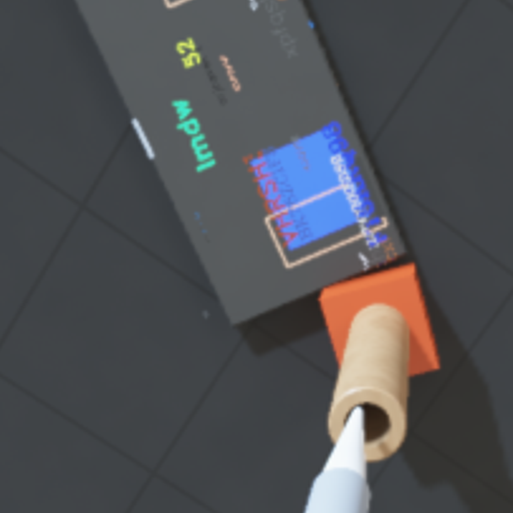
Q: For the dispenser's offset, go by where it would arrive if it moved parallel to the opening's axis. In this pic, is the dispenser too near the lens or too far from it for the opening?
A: Too near

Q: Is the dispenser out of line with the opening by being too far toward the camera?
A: Yes

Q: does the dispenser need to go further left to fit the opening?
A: no

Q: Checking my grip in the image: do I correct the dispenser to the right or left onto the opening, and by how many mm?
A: Right, 2 mm

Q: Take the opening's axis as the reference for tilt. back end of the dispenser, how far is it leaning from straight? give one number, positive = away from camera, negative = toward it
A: -1.9°
